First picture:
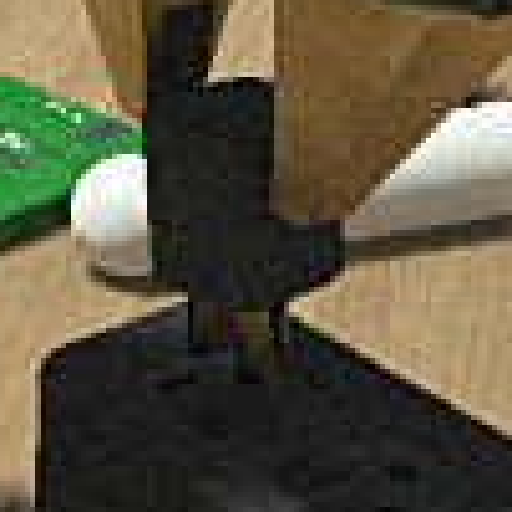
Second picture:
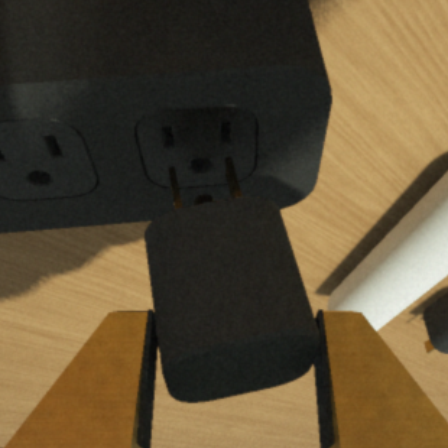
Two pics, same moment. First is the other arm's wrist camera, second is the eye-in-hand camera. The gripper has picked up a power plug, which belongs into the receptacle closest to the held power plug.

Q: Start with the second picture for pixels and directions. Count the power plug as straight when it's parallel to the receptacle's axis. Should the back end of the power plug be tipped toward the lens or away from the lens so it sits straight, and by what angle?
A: Away from the lens, 3.2°
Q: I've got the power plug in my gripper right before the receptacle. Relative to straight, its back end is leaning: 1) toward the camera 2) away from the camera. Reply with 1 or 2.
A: 1
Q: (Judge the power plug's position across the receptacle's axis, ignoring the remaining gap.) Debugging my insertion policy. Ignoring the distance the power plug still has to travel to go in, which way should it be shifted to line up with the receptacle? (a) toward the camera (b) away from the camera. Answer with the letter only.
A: a
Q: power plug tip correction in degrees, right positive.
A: 6.8
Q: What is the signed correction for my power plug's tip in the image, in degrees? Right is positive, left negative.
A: 6.8°
